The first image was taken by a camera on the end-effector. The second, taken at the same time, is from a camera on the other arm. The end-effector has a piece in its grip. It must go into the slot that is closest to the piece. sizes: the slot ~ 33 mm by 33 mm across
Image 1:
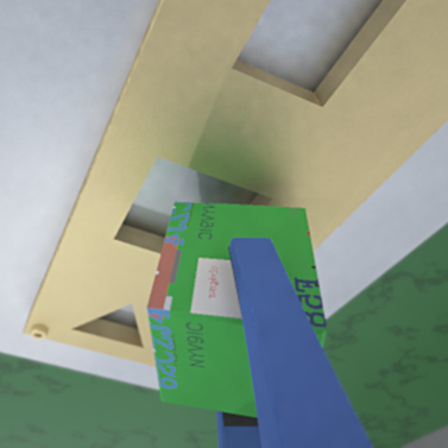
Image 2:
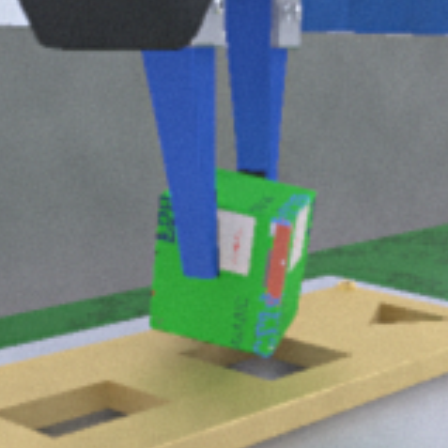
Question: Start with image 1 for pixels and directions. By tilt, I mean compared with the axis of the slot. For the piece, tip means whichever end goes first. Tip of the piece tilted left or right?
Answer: Right

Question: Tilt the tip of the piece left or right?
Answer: Left

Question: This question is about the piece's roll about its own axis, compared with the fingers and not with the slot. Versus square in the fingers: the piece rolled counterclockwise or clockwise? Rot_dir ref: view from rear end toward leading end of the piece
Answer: Counterclockwise

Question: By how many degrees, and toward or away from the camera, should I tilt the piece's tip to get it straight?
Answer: 6 degrees, toward the camera.

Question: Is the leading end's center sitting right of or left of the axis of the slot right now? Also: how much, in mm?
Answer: Right, 12.3 mm

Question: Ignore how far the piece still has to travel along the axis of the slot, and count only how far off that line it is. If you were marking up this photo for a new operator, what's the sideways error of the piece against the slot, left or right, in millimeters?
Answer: Right, 12.3 mm

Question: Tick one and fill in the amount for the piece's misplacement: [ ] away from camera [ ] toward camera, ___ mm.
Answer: Away from camera, 7.3 mm

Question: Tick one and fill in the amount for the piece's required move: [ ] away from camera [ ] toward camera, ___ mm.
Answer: Toward camera, 7.3 mm

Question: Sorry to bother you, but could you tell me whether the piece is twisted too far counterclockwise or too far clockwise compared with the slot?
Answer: Counterclockwise

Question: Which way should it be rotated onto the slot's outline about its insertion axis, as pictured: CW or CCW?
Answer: CW
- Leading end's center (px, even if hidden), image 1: x=237, y=249
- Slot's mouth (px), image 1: x=188, y=220
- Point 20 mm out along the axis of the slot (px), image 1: x=191, y=279
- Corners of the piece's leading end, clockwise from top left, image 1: x=178, y=202, x=301, y=208, x=291, y=293, x=184, y=283
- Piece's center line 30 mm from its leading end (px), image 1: x=232, y=348
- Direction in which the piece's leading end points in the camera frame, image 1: [0.21, -0.52, 0.83]
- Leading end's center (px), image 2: x=226, y=323
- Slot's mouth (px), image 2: x=266, y=354
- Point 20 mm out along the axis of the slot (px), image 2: x=266, y=277
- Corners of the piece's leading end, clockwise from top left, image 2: x=188, y=291, x=293, y=317, x=267, y=357, x=152, y=329
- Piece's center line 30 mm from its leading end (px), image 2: x=239, y=212
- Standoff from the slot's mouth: 5.6 mm
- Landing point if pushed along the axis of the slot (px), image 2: x=226, y=343
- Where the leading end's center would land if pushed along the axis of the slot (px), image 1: x=234, y=234

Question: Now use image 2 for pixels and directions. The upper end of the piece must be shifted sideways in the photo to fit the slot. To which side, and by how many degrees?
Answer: Left, 7°
